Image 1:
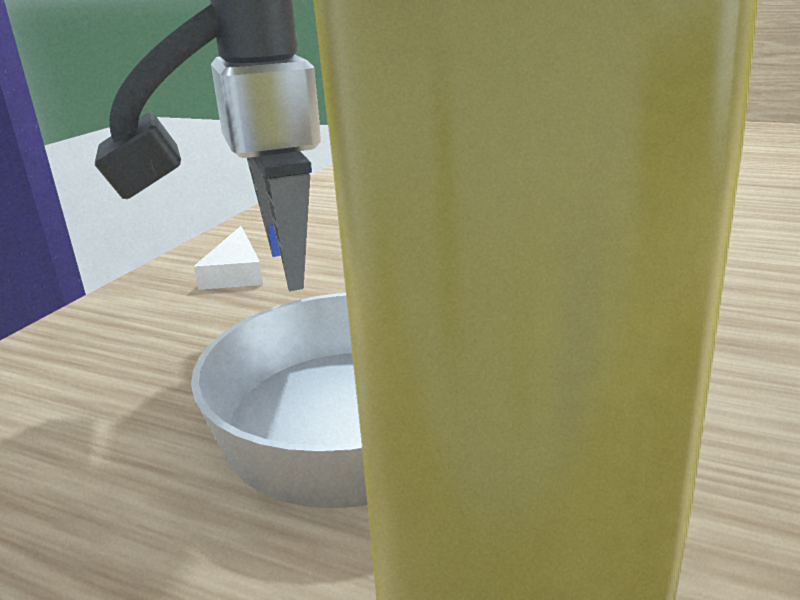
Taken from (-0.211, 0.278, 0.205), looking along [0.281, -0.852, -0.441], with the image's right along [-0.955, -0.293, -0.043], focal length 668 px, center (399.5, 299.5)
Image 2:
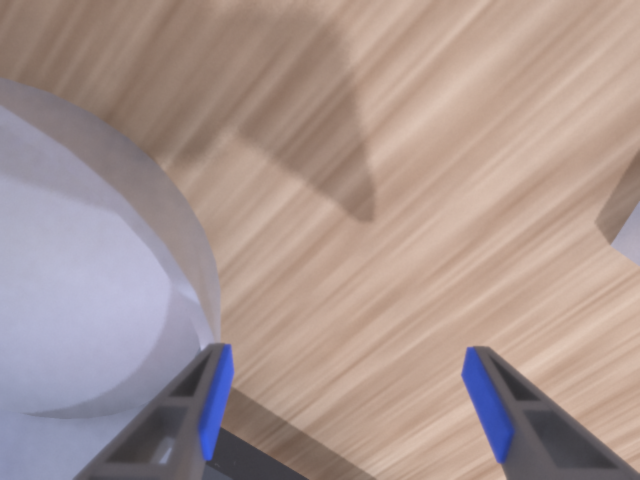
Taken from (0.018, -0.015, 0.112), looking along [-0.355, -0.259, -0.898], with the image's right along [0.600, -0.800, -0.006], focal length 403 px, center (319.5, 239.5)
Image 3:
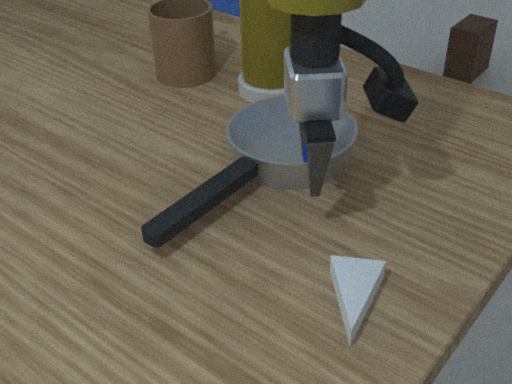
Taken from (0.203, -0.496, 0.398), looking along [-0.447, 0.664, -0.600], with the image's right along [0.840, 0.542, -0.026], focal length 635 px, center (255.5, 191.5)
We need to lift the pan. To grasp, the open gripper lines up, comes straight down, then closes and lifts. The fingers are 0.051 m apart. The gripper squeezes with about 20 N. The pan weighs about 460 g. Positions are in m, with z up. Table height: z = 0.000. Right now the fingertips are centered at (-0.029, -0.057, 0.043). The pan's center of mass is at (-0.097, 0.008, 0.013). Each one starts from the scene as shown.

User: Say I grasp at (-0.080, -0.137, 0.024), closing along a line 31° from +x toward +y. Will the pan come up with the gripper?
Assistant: No

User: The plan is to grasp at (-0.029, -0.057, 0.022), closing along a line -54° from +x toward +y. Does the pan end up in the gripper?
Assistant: No.

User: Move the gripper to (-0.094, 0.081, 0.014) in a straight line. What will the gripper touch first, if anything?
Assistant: The pan
